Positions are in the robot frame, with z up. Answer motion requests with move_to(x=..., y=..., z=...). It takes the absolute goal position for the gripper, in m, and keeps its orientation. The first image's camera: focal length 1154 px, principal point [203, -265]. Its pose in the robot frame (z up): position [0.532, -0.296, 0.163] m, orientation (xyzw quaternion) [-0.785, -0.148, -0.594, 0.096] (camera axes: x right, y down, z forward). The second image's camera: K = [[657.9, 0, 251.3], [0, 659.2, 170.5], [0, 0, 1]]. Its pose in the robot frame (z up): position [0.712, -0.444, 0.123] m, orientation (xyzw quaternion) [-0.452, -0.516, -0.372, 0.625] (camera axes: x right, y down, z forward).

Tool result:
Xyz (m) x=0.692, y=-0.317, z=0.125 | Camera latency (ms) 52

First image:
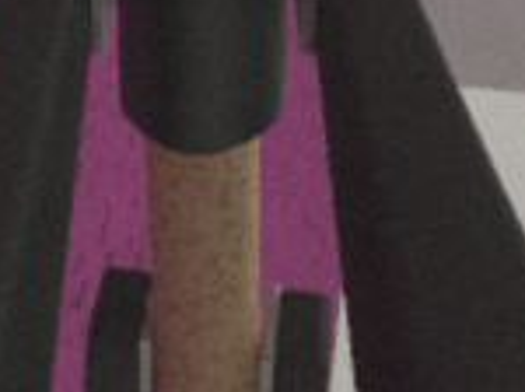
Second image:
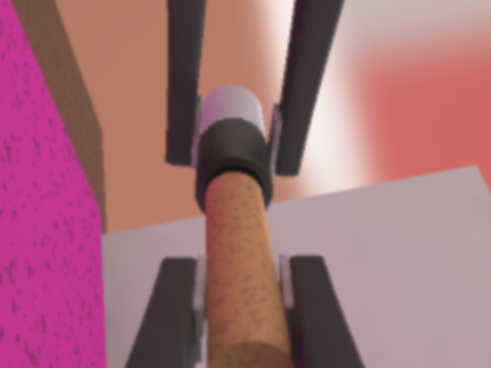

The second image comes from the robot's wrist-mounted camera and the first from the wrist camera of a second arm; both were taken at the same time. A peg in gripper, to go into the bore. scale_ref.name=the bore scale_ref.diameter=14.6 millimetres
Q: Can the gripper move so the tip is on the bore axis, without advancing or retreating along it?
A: move_to(x=0.692, y=-0.317, z=0.125)
